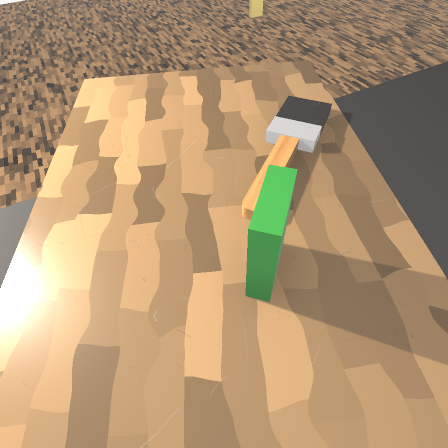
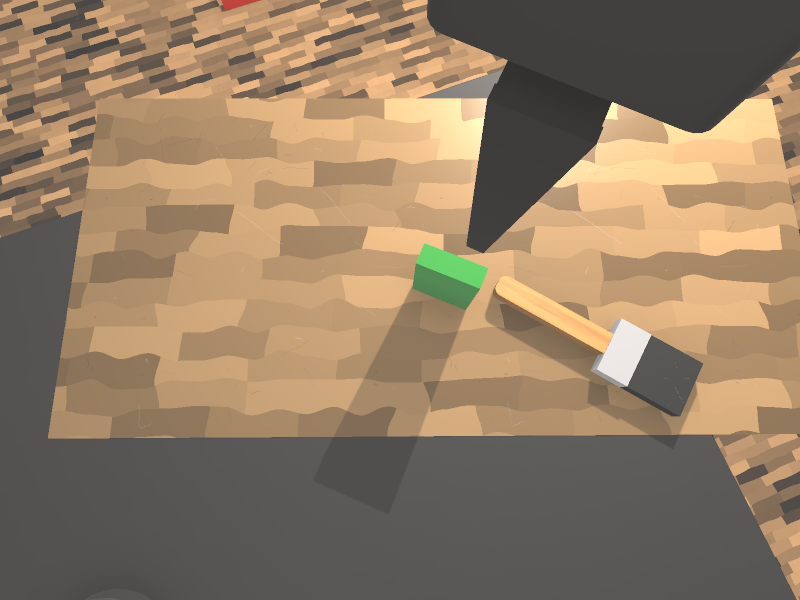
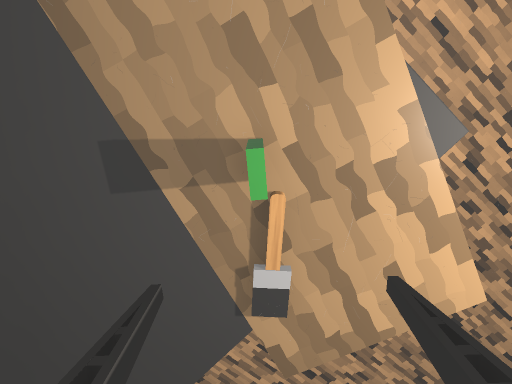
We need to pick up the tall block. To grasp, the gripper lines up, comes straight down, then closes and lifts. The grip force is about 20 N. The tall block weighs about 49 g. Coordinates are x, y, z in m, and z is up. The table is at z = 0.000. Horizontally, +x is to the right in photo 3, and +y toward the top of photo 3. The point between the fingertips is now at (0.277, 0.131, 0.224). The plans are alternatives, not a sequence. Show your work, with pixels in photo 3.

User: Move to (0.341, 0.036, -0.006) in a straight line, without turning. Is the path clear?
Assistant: Path of the gripper's tip: (273, 287) to (314, 238)
Height above the table: 0.224 m to -0.006 m
After 0.238 m, a finger hits the paintbrush at (272, 239).
Answer: No.

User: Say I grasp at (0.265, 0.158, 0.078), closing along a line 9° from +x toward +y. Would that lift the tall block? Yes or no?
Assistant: Open fingertips: (201, 162) and (304, 146)
Their height above the table: 0.078 m
Way in: clear.
Between the pads: nothing. They close 0.007 m short of it.
Answer: No

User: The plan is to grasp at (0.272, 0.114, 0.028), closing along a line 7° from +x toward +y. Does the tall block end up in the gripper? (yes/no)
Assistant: Open fingertips: (218, 191) and (300, 182)
Their height above the table: 0.028 m
Way in: clear.
The fingers overlap it by 0.044 m from their tips.
Width at the pads: 0.015 m
Once gripped, the pads press on it head-on.
Weight: about 49 g
Center of mass: (257, 166), 0.023 m horizontally from the middle of where it's gripped
The pads can hold that.
Answer: yes

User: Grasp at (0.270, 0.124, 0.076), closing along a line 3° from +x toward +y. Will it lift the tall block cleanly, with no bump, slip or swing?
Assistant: Open fingertips: (208, 193) and (306, 189)
Their height above the table: 0.076 m
Way in: clear.
Between the pads: nothing. They close 0.005 m short of it.
Answer: No
